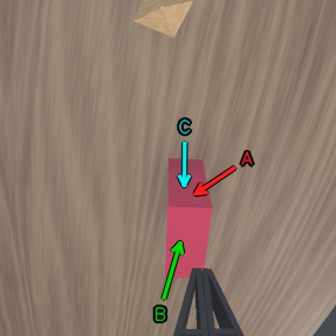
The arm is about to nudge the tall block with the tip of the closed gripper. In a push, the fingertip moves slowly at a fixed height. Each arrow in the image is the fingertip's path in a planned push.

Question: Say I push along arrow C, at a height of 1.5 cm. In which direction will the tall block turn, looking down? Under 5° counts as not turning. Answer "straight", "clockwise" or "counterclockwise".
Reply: straight
